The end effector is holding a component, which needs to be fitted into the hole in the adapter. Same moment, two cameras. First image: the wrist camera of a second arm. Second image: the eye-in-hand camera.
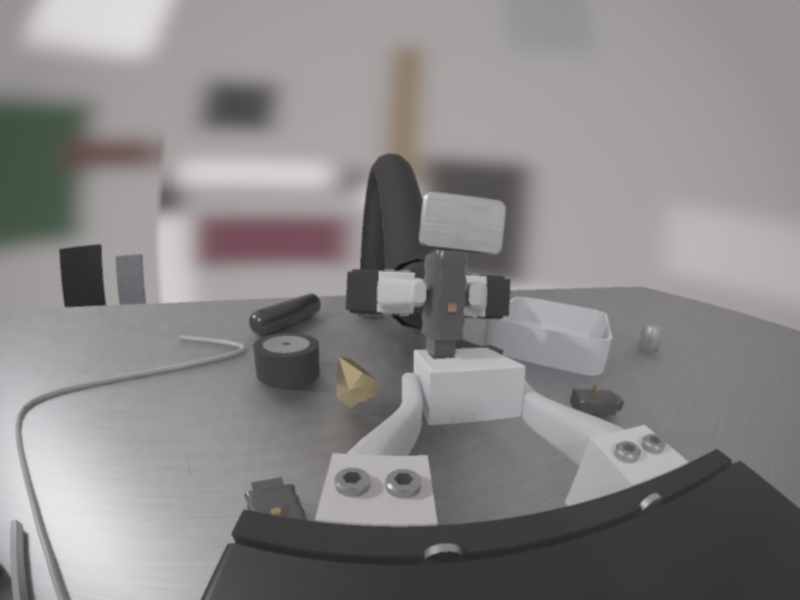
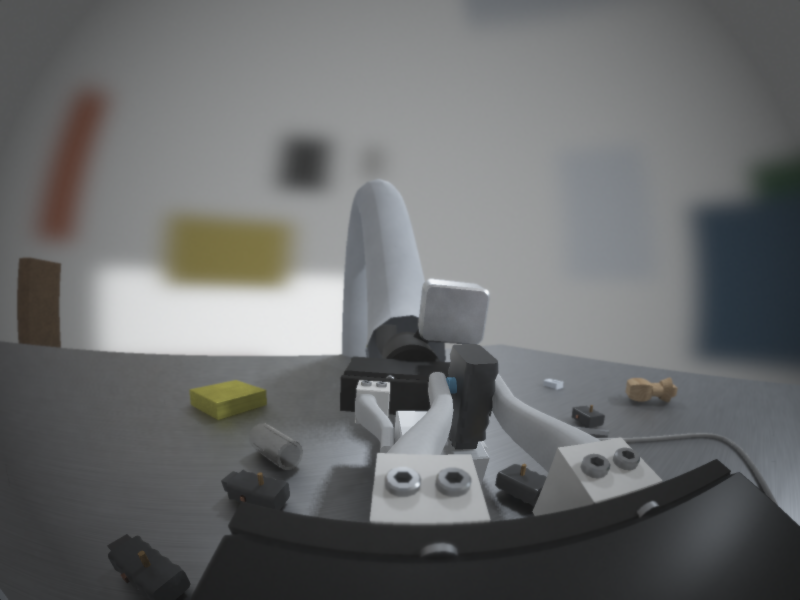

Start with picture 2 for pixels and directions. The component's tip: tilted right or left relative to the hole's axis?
Right
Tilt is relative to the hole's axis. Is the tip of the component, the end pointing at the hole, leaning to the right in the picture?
Yes
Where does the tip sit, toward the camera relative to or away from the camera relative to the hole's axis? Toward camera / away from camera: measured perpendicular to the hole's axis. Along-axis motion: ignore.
Toward
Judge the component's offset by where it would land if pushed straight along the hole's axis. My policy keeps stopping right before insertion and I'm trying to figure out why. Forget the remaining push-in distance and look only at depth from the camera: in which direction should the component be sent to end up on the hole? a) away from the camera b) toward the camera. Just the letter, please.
a
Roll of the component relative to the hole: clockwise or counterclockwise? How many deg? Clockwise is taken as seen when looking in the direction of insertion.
Counterclockwise, 2.7°
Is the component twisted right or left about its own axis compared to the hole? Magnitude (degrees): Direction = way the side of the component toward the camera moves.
Right, 2.7°
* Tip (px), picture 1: [440, 353]
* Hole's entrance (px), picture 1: [441, 355]
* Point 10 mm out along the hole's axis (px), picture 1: [441, 325]
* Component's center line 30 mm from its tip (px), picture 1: [444, 264]
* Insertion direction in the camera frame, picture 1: [0.00, 1.00, 0.02]
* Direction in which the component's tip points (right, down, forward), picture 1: [-0.04, 1.00, 0.02]
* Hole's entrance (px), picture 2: [459, 438]
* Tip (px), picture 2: [461, 440]
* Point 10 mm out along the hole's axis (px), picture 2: [464, 415]
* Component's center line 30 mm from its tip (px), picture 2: [472, 363]
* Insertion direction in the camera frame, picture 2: [-0.09, 0.98, 0.19]
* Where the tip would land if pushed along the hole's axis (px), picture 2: [460, 441]
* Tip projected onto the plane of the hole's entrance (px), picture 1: [440, 354]
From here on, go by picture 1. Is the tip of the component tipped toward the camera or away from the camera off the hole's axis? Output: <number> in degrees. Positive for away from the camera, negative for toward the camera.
-0.5
